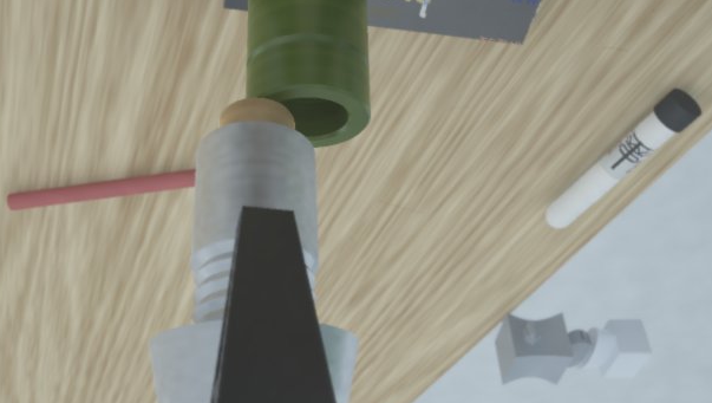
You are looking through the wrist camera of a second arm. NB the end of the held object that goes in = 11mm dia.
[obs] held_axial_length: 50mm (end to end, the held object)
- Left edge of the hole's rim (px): [267, 119]
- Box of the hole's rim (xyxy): [267, 99, 348, 139]

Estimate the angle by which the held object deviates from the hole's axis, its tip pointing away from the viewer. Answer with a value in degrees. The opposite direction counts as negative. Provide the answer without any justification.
+7.9

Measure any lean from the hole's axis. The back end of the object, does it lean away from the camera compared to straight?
No

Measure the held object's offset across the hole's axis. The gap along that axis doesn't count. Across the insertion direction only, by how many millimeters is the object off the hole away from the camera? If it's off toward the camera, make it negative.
-2.1 mm

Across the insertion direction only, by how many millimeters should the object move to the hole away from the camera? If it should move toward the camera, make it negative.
+2.1 mm
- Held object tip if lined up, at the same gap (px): [307, 128]
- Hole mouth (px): [307, 120]

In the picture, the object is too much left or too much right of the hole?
Too much left

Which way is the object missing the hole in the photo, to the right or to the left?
It's missing it to the left.
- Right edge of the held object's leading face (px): [292, 120]
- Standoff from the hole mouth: 1.3 mm
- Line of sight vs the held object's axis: 53.1°
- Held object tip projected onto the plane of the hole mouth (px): [257, 112]

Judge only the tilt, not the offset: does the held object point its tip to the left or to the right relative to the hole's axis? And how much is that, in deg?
Left, 0.9°

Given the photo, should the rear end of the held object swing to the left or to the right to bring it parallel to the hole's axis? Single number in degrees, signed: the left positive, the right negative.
+0.9
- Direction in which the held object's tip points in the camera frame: [-0.03, -0.89, 0.46]
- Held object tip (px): [256, 120]
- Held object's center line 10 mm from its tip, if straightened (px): [255, 182]
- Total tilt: 7.9°
